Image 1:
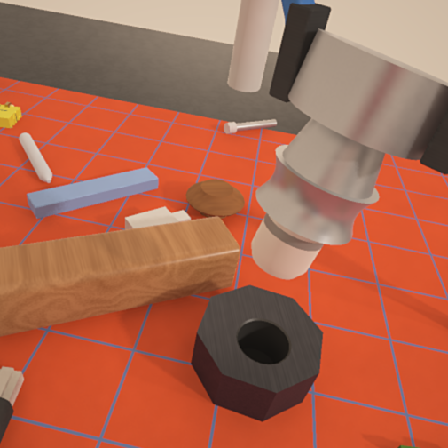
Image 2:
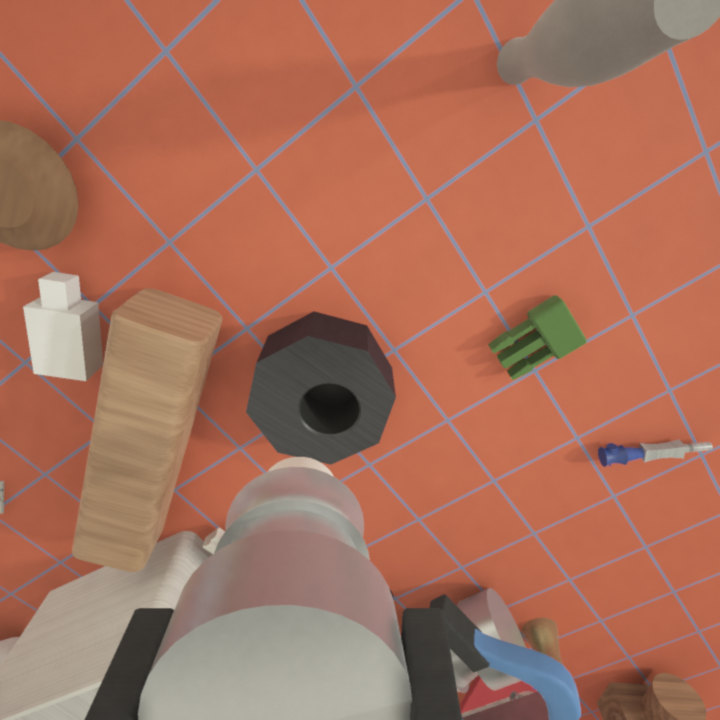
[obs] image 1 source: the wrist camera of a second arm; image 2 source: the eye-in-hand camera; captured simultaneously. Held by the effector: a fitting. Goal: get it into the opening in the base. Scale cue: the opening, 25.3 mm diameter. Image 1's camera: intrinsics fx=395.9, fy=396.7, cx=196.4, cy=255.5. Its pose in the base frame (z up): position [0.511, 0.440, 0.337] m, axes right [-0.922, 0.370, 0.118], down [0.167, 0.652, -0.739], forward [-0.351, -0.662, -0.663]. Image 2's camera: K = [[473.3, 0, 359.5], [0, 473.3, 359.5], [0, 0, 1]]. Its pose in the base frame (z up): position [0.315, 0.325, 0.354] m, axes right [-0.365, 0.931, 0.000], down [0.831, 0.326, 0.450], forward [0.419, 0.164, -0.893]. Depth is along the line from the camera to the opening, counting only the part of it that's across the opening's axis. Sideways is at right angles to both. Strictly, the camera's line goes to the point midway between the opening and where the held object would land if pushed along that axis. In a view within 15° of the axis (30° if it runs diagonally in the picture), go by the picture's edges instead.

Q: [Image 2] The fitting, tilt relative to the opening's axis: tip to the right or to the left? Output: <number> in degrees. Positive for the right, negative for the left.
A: -3
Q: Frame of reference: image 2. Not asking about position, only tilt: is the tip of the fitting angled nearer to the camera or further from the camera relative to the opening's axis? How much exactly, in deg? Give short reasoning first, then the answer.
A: Tip at (299, 484)
50 mm back along its center line: (289, 592)
If it were straight, that would be at (276, 626)
The difference has a component of 30.0 px nearer to the camera
At about 2.73 px/mm, that's 30.0 / 2.73 = 11.0 mm
Its back end leans asin(11.0 / 50) = 13° that way, so its tip points further from the camera
=> Further, 13°
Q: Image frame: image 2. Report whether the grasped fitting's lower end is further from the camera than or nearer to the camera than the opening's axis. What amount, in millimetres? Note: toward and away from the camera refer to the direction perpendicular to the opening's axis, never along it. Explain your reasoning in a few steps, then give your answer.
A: Image 2: tip at (299, 484), opening at (329, 410)
Image 1: tip at (275, 262), opening at (263, 340)
Let g be the gap along the axis, d the offset away from image 2's camera, and s the offset to the right in image 2
s ≈ -7.4 mm
In image 2 it looks 25.7 mm out along the axis: 0.55 g + 0.84 d + 0.03 s = 25.7
In image 1 it looks 31.2 mm out along the axis: 0.64 g - 0.66 d - 0.4 s = 31.2
Solving: g = 45.3 mm, d = 1.2 mm
=> Further, 1.2 mm
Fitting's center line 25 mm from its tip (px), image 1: (303, 212)
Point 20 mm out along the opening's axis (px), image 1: (274, 313)
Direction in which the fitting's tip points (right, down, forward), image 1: [-0.32, 0.76, 0.56]
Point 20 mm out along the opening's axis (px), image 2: (326, 439)
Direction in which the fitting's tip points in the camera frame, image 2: [-0.08, -0.25, 0.96]
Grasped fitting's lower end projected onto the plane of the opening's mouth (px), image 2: (311, 410)
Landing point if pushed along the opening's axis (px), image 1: (252, 330)
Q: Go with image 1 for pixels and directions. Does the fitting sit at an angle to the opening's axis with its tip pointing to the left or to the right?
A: Left
